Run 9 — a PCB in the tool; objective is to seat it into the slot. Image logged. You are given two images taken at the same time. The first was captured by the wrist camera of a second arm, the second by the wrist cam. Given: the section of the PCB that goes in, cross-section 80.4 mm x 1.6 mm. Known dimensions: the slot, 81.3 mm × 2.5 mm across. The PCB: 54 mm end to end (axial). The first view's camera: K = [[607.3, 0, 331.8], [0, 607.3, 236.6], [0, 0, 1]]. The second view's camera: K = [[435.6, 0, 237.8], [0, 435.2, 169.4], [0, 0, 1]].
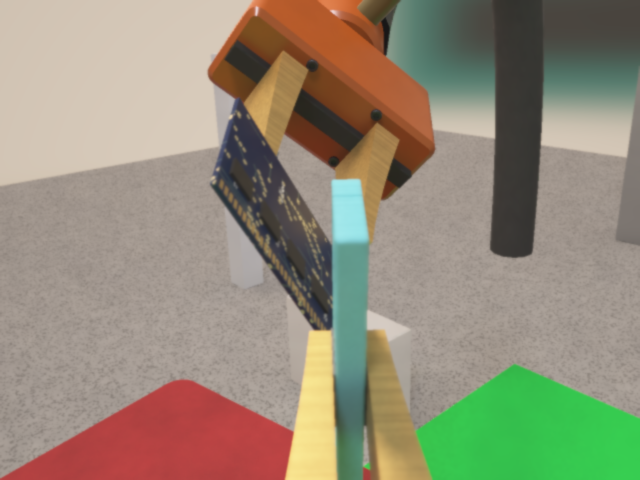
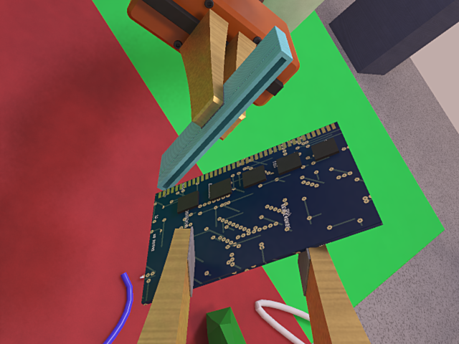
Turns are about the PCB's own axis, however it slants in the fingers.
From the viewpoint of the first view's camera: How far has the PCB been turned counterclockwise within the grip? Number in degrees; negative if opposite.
-25
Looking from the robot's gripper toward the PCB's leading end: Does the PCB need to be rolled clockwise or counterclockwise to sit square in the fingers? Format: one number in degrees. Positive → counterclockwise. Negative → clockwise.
-25
